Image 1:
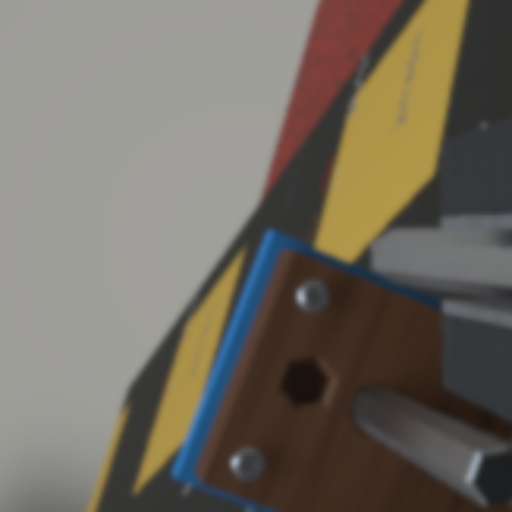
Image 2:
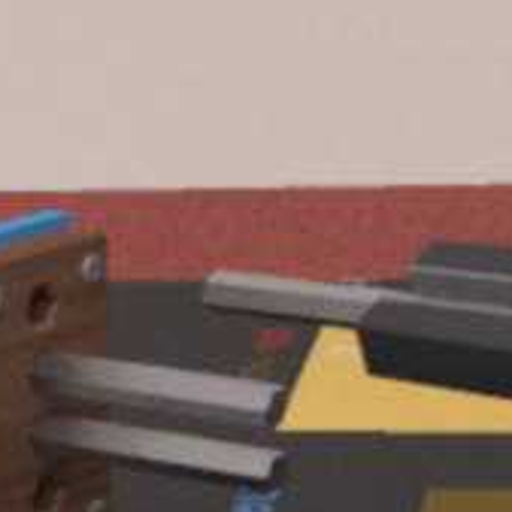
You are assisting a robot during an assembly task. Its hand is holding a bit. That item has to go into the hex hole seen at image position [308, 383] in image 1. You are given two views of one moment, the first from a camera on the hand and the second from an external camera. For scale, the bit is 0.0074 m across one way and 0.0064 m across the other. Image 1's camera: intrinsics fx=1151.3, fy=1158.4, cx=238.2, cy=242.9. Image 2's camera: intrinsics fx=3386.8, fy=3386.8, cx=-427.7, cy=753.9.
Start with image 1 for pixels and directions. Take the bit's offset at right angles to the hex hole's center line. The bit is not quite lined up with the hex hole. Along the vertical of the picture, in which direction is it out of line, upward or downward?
Upward
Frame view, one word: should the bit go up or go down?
down
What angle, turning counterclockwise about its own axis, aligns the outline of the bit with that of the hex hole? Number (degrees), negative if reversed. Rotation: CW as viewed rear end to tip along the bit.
-23
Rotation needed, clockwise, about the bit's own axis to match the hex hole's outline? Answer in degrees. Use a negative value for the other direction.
23
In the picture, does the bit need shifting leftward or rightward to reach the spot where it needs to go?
It needs shifting leftward.
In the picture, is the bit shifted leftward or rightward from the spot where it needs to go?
It's shifted rightward.
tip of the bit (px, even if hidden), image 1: (393, 255)
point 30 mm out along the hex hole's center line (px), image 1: (359, 413)
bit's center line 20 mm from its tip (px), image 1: (441, 259)
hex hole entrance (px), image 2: (42, 307)
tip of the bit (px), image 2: (213, 290)
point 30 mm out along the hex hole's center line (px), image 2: (179, 326)
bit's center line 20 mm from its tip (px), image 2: (307, 302)
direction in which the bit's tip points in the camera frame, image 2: [-0.68, -0.20, 0.70]
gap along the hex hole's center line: 21.0 mm
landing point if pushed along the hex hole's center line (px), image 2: (118, 278)
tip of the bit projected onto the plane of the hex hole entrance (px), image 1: (353, 252)
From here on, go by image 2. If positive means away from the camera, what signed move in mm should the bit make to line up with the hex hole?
-20.4 mm
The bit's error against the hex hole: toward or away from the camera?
Away
